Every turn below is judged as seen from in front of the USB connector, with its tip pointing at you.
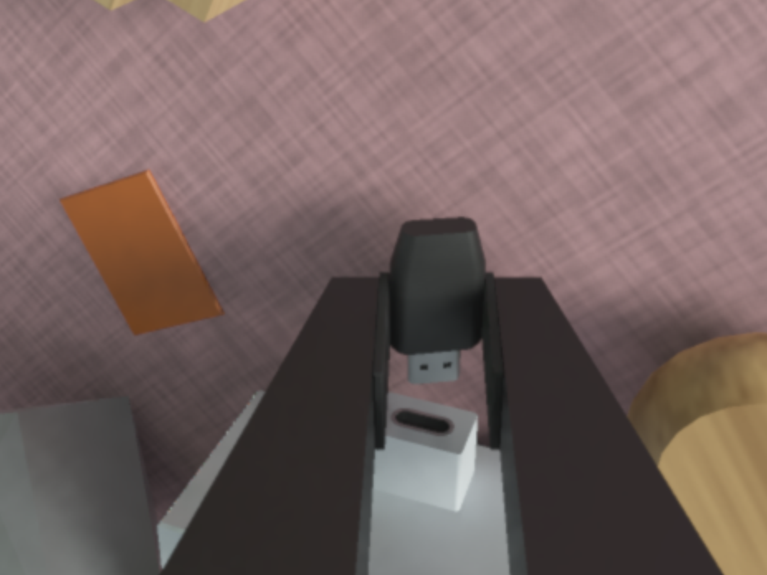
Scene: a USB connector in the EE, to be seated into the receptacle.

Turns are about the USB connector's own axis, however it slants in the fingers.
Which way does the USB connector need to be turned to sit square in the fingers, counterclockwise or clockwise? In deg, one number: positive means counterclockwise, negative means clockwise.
10

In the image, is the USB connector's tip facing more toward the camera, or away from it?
Away

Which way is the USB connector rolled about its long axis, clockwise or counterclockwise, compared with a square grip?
Clockwise
